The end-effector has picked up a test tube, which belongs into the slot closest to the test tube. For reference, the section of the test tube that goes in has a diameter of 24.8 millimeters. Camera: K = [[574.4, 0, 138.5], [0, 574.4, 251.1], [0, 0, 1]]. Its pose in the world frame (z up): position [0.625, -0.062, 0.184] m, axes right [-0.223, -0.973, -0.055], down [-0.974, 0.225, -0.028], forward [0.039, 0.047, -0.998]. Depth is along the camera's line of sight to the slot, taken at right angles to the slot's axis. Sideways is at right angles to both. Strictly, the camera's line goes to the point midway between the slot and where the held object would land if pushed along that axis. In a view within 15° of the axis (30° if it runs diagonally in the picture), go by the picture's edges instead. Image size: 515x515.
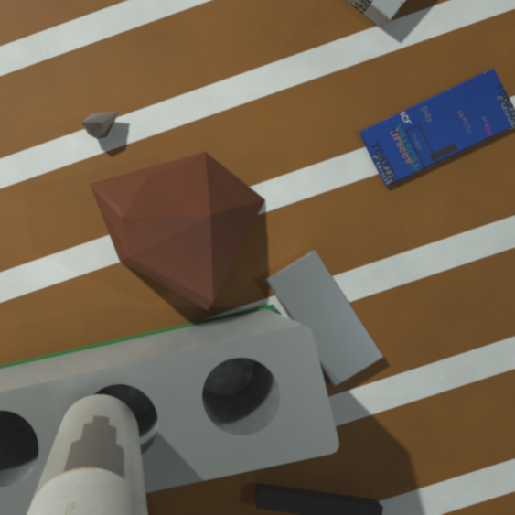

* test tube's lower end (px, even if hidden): [99, 433]
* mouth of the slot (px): [119, 422]
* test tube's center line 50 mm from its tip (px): [91, 496]
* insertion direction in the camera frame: [0.05, 0.03, 1.00]
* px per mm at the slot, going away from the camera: 3.0
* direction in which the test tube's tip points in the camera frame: [-0.03, 0.03, 1.00]
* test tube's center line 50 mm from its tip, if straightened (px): [72, 495]
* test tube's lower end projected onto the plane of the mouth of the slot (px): [103, 424]
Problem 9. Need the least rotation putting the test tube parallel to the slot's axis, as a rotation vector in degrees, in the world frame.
[-5, 1, 0]
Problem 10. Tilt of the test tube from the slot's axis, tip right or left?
left
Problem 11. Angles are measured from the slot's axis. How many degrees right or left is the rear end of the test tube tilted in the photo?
5° right.
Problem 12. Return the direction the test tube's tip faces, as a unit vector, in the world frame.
[0.02, 0.09, -1.00]
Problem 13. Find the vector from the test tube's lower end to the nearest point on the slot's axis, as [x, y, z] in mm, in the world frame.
[-0.6, -5.7, 0.0]
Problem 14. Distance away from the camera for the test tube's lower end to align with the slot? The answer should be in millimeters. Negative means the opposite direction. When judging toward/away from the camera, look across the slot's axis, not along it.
-3
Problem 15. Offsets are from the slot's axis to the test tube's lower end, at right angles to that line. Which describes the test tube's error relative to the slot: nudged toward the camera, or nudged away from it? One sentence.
It's nudged away from the camera.
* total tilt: 5°
